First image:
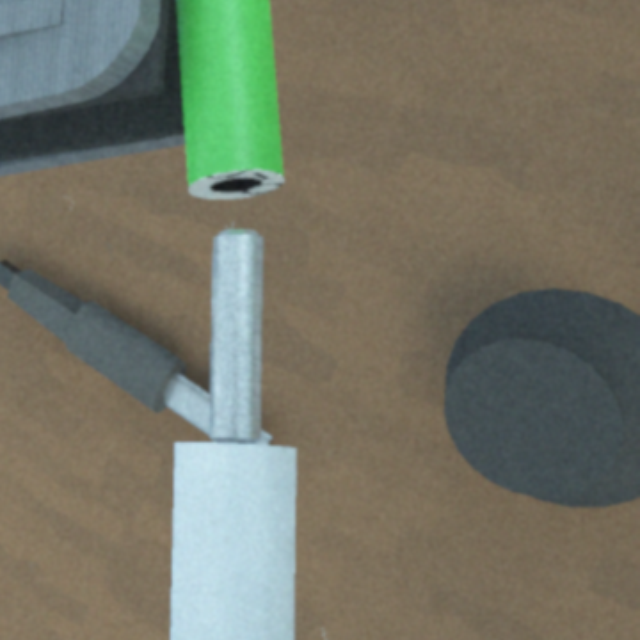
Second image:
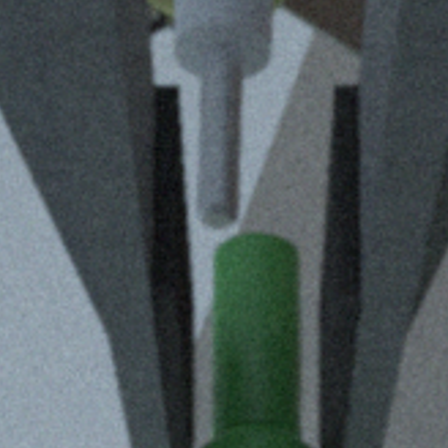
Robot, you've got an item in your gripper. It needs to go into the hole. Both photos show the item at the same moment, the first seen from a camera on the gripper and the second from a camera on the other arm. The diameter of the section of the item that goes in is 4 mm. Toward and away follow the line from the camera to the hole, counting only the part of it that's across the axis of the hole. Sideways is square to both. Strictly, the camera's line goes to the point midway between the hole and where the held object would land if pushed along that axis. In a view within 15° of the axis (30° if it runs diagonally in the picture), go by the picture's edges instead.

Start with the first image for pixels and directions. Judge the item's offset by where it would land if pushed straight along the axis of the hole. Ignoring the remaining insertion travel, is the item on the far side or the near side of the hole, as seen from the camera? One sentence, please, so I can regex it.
It is on the near side.
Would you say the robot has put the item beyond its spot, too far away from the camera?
No
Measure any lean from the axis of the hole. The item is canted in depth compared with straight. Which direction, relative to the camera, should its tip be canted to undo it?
Away from the camera
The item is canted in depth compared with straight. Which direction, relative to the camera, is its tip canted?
Toward the camera
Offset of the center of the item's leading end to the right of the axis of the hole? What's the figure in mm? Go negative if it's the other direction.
-0.1
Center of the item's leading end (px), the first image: (238, 232)
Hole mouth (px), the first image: (235, 184)
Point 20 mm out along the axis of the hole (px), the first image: (251, 409)
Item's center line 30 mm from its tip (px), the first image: (232, 592)
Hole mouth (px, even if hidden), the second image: (256, 259)
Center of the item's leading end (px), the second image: (217, 221)
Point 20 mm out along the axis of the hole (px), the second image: (256, 81)
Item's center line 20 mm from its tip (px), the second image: (223, 34)
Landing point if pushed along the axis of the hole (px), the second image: (217, 270)
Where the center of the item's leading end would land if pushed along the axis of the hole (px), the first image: (233, 170)
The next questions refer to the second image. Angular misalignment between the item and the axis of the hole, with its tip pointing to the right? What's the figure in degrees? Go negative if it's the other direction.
-1
